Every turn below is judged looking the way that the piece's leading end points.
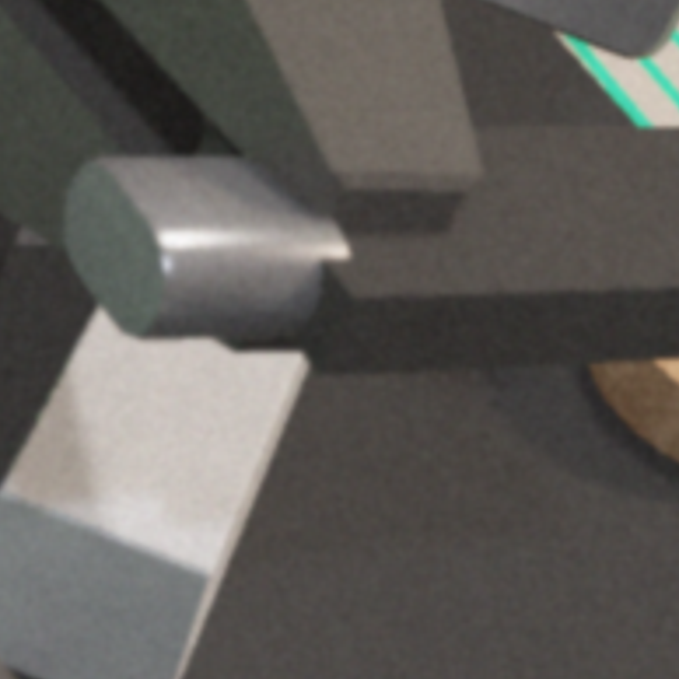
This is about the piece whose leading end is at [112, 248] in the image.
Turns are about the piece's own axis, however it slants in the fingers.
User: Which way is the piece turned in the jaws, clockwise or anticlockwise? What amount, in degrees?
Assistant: clockwise, 5°
